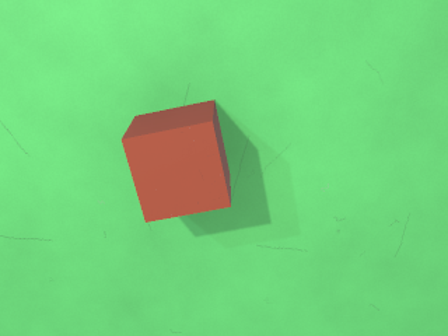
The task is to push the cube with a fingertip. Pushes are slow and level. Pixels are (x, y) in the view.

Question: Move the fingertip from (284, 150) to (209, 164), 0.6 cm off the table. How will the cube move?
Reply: It slides, and turns clockwise by about 15° (seen from above).
